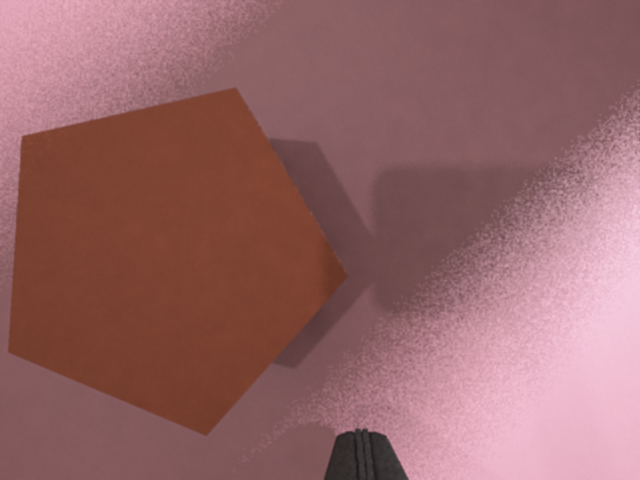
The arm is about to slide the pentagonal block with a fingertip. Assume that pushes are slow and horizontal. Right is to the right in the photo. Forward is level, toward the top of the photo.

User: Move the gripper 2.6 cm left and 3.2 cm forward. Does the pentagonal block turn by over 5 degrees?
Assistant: No

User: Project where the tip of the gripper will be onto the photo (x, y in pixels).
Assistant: (252, 313)
